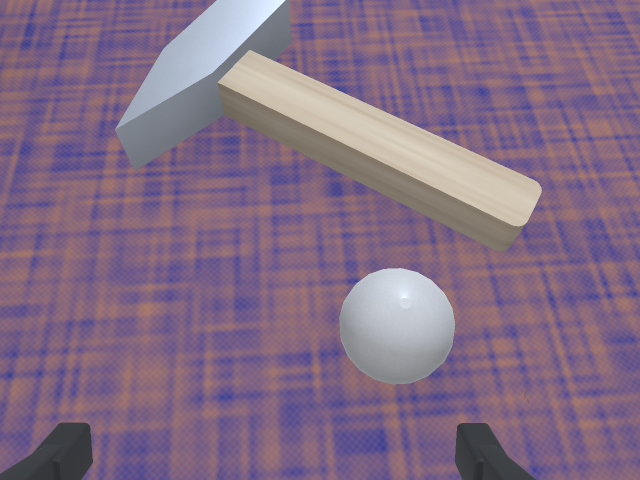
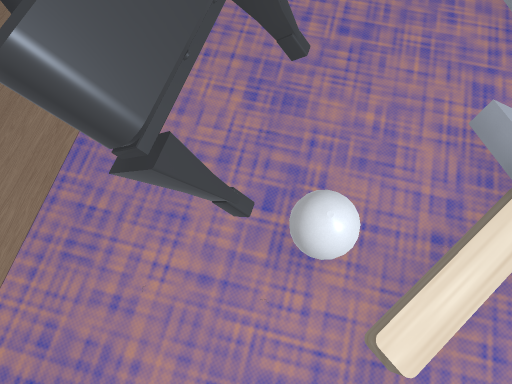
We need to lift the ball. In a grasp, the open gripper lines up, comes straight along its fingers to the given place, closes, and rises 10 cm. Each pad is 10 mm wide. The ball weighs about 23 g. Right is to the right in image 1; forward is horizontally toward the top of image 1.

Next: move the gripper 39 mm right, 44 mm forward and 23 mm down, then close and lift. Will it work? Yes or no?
Yes

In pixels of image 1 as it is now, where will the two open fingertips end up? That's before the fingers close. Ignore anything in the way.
(251, 322) and (533, 323)

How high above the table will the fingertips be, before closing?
25 mm

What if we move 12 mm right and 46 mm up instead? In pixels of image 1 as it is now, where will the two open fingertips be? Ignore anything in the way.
(67, 410) and (567, 410)
